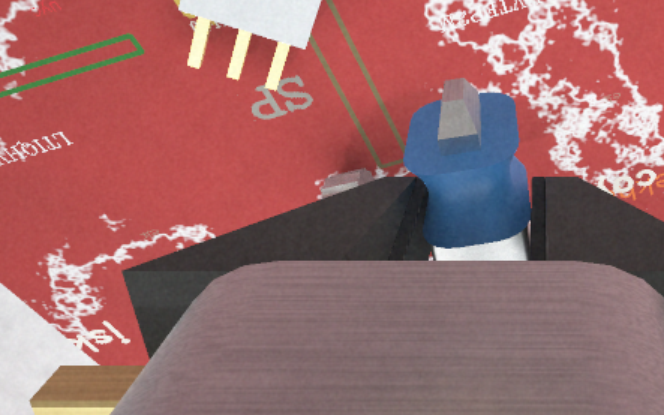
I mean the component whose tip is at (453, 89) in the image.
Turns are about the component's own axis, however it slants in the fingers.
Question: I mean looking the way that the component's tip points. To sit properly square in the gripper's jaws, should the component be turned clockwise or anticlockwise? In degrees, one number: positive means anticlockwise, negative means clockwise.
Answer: 5
